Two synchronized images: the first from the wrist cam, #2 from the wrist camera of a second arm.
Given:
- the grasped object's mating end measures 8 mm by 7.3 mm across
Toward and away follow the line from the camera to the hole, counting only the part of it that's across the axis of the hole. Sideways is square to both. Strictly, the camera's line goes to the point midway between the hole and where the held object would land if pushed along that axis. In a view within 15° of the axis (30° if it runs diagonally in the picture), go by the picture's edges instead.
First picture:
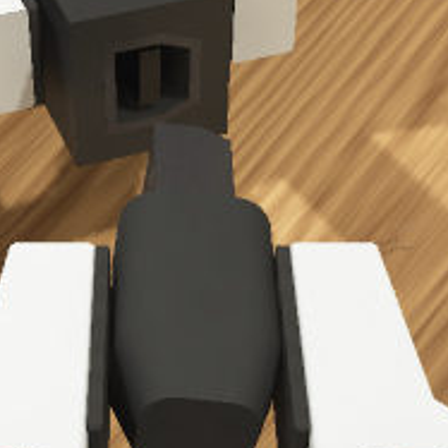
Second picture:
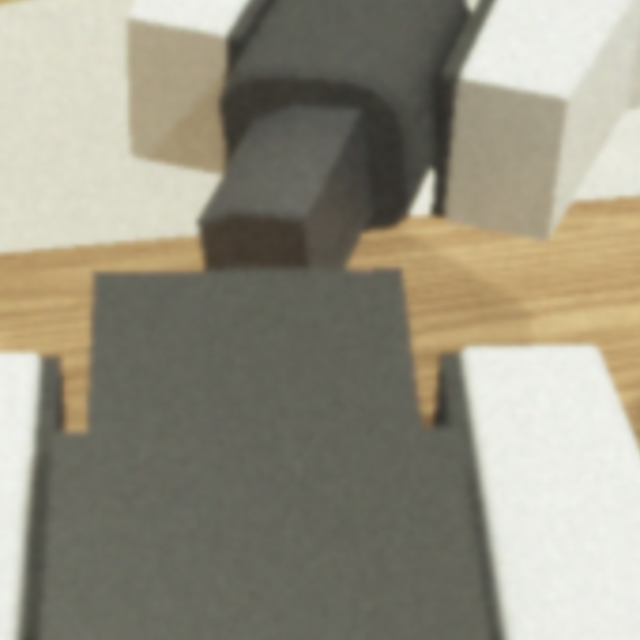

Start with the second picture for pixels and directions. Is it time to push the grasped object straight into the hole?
No. Tilt the grasped object's back end 20 degrees left, pivoting on its tip. Turn it 8 degrees counterclockwise, as seen from its back end. Move the grasped object 0.9 mm left and 0.9 mm towards the camera. Then push it straight in.
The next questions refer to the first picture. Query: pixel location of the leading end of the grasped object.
[187, 158]
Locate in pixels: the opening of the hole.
[152, 81]
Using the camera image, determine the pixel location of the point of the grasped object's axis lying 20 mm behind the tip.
[191, 308]
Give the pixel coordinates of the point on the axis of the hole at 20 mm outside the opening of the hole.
[230, 199]
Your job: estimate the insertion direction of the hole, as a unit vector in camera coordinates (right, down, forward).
[-0.30, -0.60, 0.74]
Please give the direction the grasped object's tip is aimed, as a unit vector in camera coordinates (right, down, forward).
[0.05, -0.65, 0.76]
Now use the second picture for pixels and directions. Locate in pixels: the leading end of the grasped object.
[256, 265]
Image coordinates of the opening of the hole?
[245, 387]
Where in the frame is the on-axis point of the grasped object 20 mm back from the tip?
[349, 89]
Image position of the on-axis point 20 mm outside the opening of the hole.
[237, 174]
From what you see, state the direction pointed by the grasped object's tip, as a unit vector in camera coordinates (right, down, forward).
[-0.36, 0.63, -0.69]
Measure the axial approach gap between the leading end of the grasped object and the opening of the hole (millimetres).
12.0
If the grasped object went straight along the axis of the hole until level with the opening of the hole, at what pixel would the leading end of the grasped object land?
[262, 399]
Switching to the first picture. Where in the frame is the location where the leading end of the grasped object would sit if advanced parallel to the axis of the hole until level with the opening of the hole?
[143, 90]
